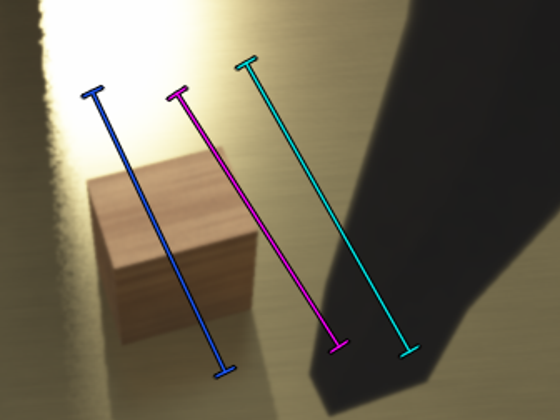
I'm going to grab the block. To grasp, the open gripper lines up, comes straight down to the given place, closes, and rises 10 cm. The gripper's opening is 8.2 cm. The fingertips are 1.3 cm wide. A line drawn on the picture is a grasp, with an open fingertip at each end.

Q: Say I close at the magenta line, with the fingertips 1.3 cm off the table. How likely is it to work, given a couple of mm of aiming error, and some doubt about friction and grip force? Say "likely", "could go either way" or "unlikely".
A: unlikely
